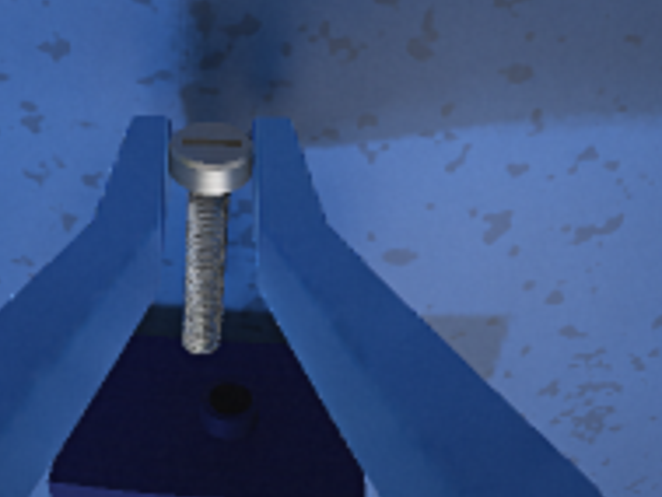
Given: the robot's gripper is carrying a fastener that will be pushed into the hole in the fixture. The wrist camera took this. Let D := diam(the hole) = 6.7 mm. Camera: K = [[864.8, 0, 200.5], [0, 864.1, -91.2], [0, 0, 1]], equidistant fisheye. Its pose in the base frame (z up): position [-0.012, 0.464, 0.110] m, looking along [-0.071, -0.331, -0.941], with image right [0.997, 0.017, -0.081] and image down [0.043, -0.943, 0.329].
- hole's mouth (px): x=230, y=398
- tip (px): x=200, y=341
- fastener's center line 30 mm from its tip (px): x=209, y=195
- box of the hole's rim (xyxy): [208, 382, 252, 415]
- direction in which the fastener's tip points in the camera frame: [-0.04, 0.95, 0.32]
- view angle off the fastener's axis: 43°
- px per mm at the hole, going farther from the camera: 4.9
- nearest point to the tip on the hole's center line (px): x=231, y=384
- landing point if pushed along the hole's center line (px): x=200, y=355
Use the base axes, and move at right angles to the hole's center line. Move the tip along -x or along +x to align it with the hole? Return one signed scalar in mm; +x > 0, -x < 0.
5.3
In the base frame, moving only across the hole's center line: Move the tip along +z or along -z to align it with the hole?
+z
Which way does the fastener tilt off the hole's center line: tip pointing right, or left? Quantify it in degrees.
left, 1°
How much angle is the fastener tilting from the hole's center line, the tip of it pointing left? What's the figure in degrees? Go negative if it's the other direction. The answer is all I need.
1
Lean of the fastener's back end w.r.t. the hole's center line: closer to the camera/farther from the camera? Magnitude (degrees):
farther, 1°
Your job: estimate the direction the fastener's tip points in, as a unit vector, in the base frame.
[-0.02, -1.00, 0.01]
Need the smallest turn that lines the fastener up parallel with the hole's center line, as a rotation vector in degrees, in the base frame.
[1, 0, 1]
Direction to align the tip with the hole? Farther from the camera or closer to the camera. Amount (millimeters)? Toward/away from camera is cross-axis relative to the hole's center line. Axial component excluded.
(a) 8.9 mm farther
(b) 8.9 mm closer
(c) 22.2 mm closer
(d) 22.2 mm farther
b
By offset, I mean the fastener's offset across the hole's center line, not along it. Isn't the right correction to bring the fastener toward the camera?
Yes
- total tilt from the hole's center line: 1°
